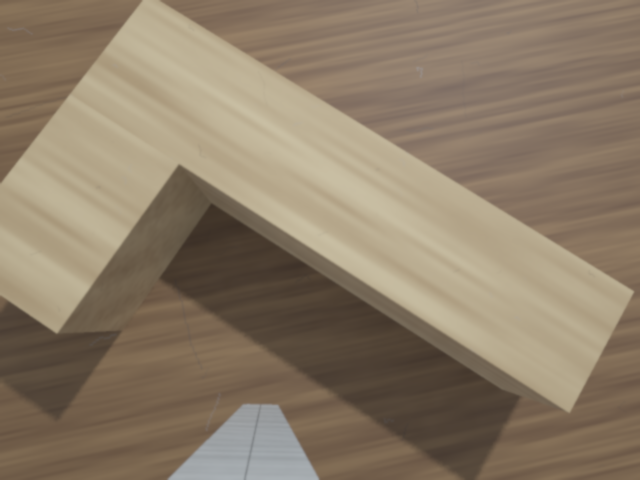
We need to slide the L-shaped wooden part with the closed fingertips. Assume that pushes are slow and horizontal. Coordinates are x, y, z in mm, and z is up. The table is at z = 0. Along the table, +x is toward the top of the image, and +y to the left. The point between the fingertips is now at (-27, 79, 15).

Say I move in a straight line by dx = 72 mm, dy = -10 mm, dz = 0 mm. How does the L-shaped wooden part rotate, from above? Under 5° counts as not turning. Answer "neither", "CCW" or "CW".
CCW
